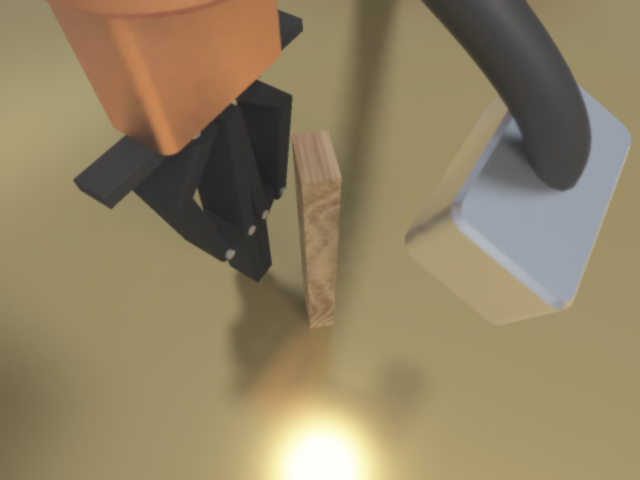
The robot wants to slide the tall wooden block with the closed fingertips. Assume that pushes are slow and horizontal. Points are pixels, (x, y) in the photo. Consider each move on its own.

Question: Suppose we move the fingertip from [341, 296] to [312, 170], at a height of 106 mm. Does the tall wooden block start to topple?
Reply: Yes

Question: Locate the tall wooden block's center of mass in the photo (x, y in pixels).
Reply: [317, 251]

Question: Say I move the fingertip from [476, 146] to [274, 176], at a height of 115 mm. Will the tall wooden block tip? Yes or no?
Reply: Yes
